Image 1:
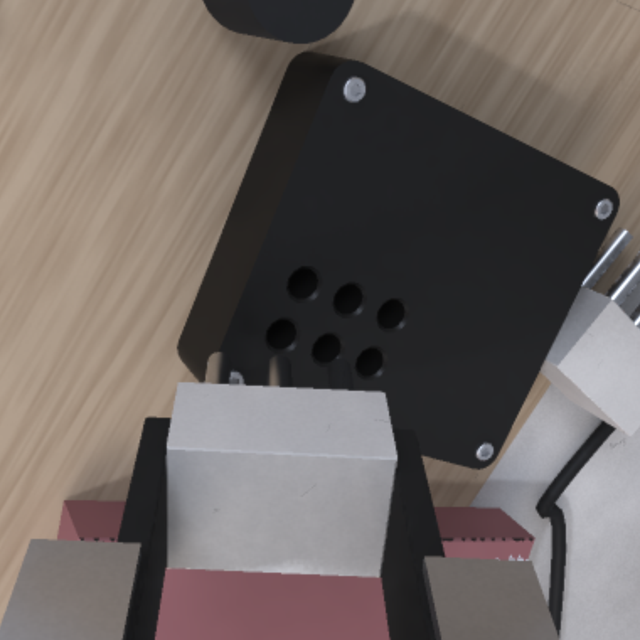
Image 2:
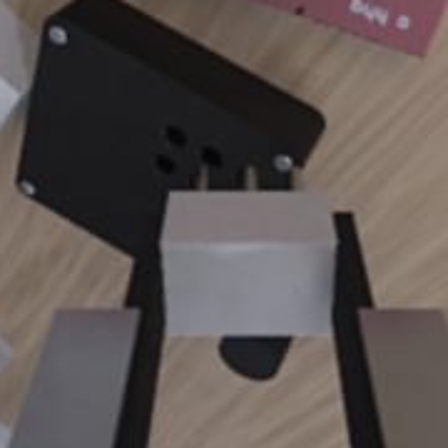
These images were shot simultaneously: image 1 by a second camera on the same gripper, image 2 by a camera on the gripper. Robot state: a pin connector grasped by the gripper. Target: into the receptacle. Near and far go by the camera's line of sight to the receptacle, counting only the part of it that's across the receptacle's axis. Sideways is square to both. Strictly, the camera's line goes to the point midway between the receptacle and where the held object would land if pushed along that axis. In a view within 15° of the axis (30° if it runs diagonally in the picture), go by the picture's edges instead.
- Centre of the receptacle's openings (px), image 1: (339, 325)
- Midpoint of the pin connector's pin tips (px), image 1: (277, 391)
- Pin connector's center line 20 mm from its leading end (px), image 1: (277, 445)
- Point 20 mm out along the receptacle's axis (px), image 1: (381, 357)
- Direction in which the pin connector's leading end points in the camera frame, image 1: [0.00, -0.49, 0.87]
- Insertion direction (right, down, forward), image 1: [-0.38, -0.37, 0.85]
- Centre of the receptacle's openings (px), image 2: (203, 172)
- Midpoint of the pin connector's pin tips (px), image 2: (248, 194)
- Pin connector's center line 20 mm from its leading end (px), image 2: (248, 236)
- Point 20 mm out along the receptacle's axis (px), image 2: (173, 212)
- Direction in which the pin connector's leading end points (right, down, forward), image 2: [0.00, -0.49, 0.87]
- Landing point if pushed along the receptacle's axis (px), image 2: (267, 165)
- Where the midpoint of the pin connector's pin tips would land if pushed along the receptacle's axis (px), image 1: (252, 366)
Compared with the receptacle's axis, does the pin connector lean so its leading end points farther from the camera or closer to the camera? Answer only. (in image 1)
Farther
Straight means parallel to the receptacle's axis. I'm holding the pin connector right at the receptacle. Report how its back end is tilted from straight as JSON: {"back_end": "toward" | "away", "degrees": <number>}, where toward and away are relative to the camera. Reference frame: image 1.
{"back_end": "toward", "degrees": 12}
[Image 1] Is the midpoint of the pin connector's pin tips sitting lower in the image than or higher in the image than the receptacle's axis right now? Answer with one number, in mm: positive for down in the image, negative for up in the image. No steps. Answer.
19.0
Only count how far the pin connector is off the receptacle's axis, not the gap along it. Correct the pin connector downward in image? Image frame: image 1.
No
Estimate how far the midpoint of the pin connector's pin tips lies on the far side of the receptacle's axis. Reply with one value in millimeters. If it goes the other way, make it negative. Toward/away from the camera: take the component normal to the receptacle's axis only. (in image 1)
-9.8
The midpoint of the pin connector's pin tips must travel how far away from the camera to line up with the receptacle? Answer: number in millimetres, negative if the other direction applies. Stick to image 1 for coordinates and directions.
9.8
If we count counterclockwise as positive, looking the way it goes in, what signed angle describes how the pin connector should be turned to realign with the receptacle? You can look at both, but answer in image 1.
-22°
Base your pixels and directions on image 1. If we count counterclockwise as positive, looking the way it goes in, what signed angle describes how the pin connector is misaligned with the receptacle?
22°
